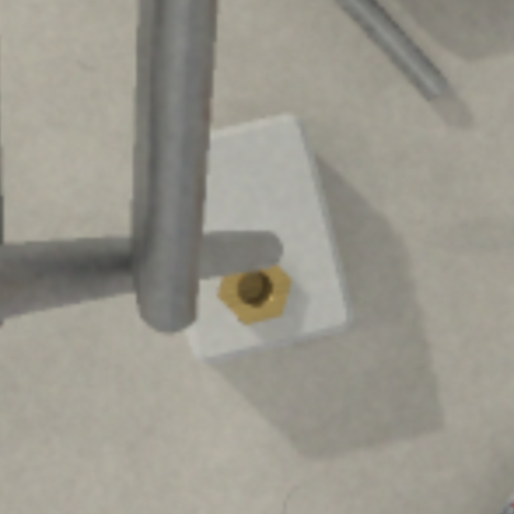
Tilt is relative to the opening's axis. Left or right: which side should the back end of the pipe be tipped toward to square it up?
Right
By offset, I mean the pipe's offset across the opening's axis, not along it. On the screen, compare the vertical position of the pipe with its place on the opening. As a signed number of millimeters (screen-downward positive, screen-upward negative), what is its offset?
-8.9 mm
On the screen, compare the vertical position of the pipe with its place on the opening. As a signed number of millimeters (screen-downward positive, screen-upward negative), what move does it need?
+8.9 mm
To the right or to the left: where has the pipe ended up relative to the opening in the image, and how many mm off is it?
To the left, 2.4 mm
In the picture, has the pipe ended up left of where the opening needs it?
Yes
